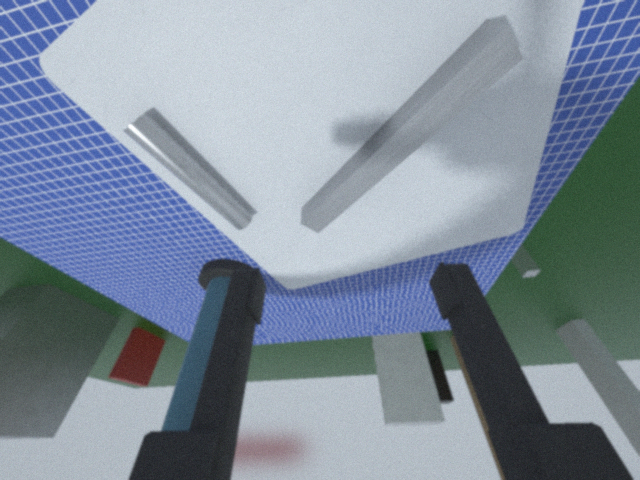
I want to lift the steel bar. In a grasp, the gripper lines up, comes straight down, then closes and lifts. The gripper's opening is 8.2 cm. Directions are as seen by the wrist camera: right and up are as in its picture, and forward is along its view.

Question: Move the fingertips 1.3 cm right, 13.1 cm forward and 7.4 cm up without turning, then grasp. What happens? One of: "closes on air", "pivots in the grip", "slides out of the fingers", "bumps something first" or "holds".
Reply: pivots in the grip

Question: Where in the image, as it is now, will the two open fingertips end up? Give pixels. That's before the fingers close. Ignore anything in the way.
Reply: [306, 185] and [385, 183]

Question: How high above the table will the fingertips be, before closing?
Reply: 0.8 cm

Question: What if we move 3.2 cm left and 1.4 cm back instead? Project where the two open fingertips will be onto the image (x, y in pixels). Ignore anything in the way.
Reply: [180, 282] and [374, 276]

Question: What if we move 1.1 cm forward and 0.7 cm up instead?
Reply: [268, 259] and [423, 254]

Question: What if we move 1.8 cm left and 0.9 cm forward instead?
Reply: [232, 274] and [389, 269]

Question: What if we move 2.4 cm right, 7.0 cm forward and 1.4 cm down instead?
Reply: [315, 280] and [422, 277]

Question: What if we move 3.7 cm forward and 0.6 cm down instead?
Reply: [277, 277] and [405, 273]

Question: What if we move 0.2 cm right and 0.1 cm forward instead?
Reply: [268, 276] and [437, 271]

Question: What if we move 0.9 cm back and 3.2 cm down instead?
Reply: [258, 350] and [442, 345]

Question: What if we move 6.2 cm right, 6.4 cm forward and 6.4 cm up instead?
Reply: [366, 178] and [476, 174]
